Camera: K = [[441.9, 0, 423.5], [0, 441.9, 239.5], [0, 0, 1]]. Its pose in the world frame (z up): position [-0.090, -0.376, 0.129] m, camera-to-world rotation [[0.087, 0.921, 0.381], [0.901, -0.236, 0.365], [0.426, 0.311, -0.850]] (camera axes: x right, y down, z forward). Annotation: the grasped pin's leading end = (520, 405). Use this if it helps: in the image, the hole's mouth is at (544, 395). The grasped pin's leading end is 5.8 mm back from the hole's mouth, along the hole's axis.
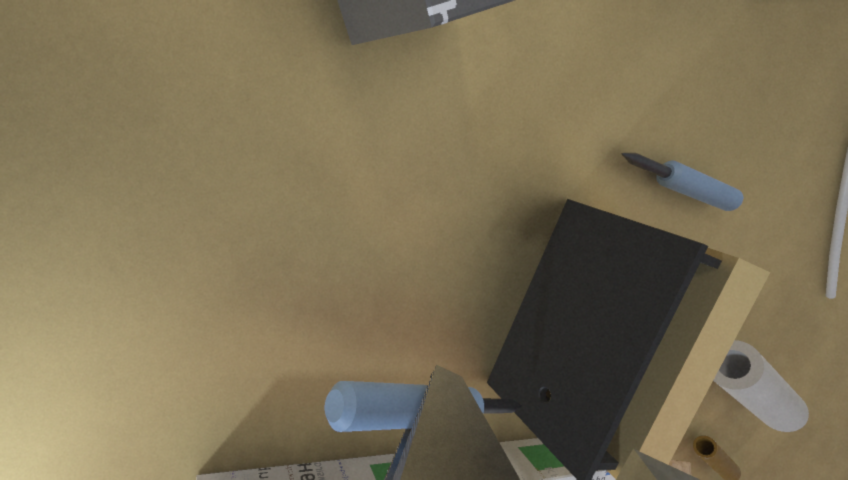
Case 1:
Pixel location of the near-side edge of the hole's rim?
(550, 395)

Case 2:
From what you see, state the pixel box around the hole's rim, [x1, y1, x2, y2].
[539, 387, 550, 402]

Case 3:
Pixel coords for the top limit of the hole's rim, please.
(544, 387)

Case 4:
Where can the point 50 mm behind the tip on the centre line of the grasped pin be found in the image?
(429, 405)

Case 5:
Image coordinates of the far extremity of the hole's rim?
(539, 394)

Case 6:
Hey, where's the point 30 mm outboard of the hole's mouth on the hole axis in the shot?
(481, 389)

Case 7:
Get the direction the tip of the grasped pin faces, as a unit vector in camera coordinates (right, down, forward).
[0.67, 0.26, 0.70]

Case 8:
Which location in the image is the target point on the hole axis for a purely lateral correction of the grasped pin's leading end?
(533, 394)

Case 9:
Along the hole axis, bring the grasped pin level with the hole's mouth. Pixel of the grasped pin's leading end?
(532, 406)

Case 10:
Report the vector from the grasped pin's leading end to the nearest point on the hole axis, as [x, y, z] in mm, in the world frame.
[-6.0, 3.3, 2.7]

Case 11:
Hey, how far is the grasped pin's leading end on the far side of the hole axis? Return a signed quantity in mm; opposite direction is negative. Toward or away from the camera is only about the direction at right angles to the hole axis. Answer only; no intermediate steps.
6.0

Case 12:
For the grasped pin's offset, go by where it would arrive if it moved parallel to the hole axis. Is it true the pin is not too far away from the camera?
No

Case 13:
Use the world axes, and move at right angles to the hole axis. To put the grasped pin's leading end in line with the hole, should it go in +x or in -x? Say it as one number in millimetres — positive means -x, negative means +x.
6.0

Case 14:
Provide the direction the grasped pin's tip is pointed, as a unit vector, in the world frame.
[0.56, 0.80, -0.22]

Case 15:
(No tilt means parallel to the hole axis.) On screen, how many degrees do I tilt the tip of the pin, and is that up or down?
1.7°, down

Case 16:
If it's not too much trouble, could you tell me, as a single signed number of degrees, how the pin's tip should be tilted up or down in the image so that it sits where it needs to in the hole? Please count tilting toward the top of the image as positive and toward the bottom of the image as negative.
-1.7°

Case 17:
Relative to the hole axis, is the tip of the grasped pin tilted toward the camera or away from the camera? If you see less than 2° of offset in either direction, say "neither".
Away
